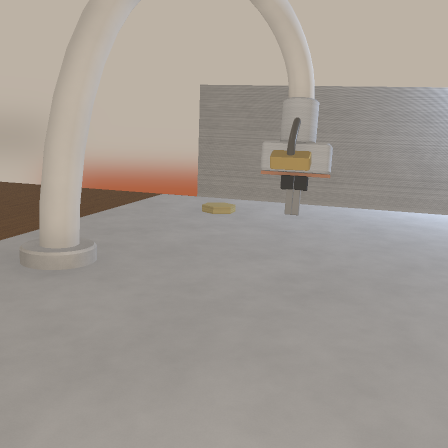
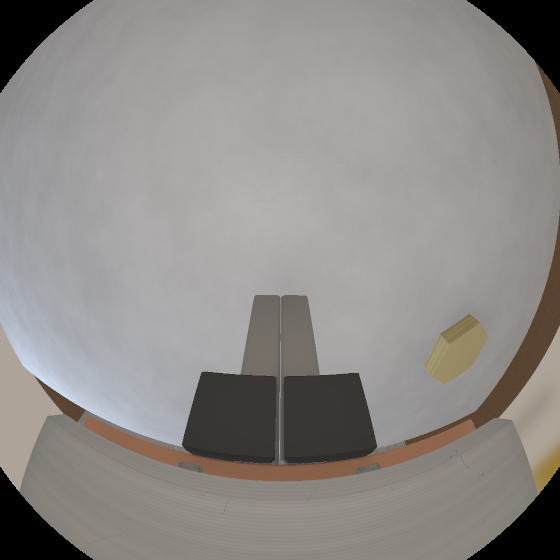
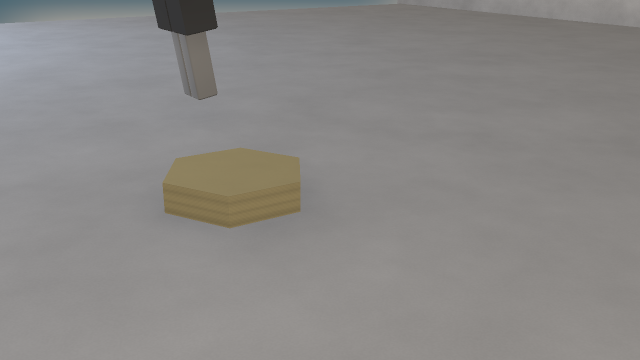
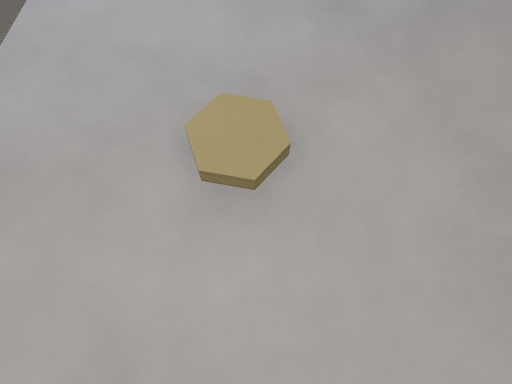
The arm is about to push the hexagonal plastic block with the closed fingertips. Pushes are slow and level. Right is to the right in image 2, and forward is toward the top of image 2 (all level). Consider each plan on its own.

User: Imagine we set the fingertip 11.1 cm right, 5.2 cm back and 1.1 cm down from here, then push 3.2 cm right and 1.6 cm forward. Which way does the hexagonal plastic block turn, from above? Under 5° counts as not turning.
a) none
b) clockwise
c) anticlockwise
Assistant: b

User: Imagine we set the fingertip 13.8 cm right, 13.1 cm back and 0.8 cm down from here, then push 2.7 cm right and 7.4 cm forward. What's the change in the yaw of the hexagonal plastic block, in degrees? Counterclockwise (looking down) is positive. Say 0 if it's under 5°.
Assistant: 30

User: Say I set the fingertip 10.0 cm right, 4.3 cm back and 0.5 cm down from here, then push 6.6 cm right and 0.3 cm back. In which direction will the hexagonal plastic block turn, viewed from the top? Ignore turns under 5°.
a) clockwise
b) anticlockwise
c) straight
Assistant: a
